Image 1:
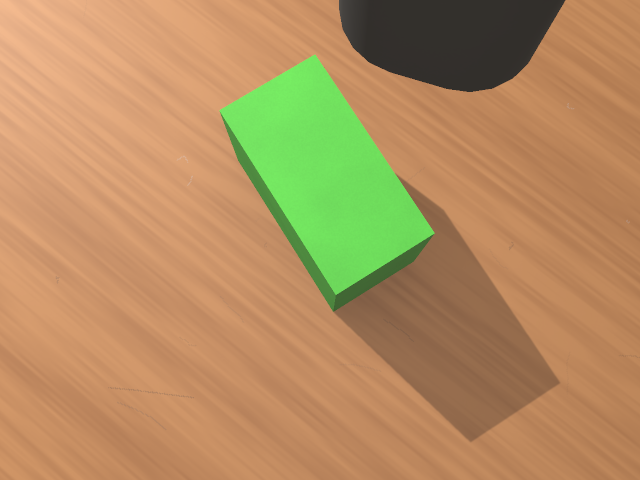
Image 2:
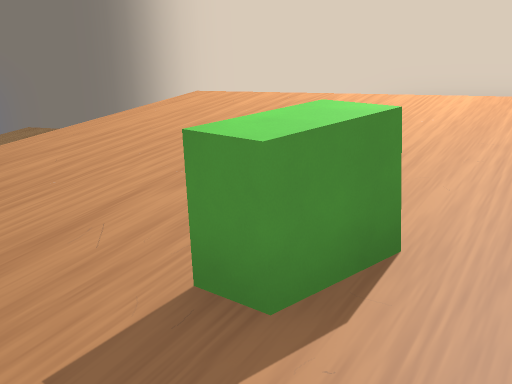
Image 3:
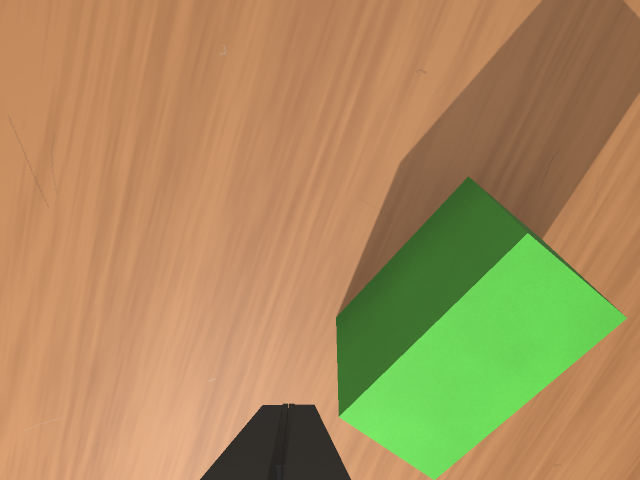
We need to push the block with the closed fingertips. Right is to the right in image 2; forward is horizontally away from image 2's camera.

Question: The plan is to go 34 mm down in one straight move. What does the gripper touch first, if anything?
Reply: Nothing
